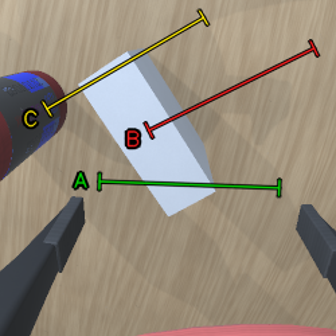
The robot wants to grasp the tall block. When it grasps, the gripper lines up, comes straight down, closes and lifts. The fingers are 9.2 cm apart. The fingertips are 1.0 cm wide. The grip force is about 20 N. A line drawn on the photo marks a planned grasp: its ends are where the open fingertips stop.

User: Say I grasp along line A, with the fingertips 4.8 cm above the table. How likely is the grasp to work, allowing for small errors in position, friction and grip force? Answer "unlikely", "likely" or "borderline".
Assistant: unlikely
